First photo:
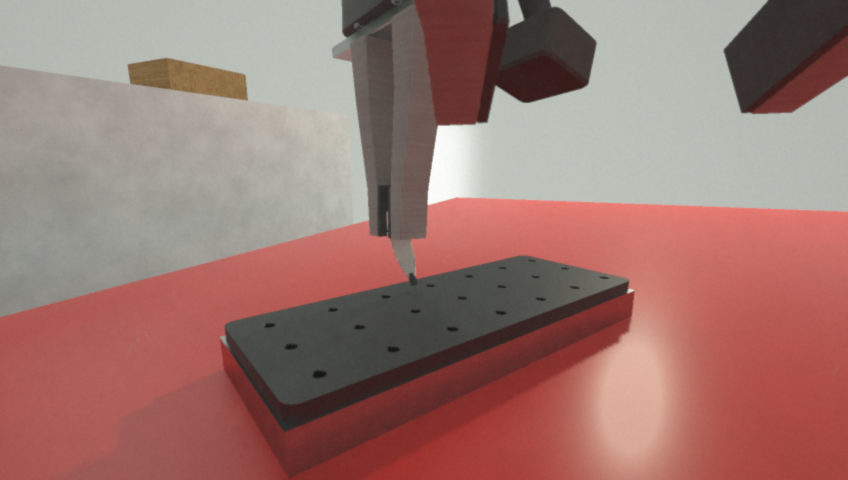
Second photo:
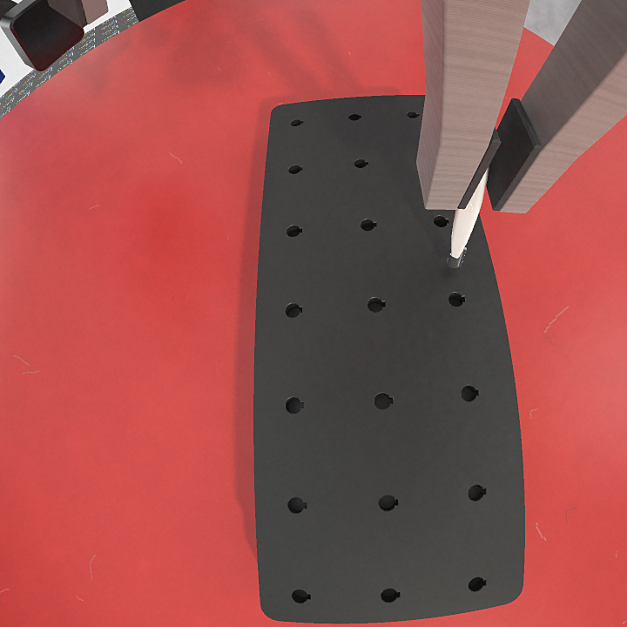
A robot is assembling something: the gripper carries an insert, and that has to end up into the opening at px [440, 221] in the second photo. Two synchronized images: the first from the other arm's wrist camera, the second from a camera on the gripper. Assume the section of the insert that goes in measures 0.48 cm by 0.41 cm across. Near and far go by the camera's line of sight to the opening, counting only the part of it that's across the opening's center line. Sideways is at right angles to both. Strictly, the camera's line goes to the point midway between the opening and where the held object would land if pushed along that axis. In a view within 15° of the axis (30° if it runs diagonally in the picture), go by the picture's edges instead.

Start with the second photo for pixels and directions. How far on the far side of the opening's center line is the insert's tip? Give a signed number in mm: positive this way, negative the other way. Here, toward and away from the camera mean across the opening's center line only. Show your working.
The second photo: bottom at [452, 263], opening at [440, 221]
The first photo: bottom at [414, 284], opening at [385, 296]
Let g be the gap along the axis, d the offset away from the second photo's camera, and s the offset to the right in the second photo
s ≈ 8.6 mm
In the second photo it looks -11.5 mm out along the axis: 0.6 g + 0.8 d - 0.05 s = -11.5
In the first photo it looks 6.0 mm out along the axis: 0.94 g - 0.02 d + 0.33 s = 6.0
Solving: g = 3.0 mm, d = -16.1 mm
So: -16.1
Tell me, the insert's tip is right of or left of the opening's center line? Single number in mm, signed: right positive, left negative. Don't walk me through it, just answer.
8.6
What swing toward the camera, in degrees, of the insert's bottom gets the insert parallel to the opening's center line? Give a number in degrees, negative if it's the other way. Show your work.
If it were straight, the insert would be seen about 31° from end-on
It's seen about 48° from end-on
Its back end leans 48 - 31 = 17° away from the camera, so its bottom points toward the camera
So: -17
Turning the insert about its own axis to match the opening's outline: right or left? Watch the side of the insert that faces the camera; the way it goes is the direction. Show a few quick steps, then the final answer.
Across its bottom, its midline runs from [445, 261] to [459, 266]
Matched to the opening, that would run from [445, 263] to [459, 263]
So it's rolled about 30° left
So: Right
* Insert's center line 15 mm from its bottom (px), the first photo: [406, 259]
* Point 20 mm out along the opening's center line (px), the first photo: [384, 258]
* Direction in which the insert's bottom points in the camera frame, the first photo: [0.28, 0.90, 0.32]
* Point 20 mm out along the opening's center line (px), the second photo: [451, 183]
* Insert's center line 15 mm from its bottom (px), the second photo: [463, 226]
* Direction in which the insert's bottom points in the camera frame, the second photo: [0.04, 0.61, 0.79]
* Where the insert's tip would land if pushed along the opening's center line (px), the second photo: [450, 268]
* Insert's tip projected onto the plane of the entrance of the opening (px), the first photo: [414, 289]
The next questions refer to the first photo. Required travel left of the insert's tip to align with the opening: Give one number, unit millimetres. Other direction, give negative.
14.9
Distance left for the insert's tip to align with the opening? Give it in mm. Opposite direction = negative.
14.9
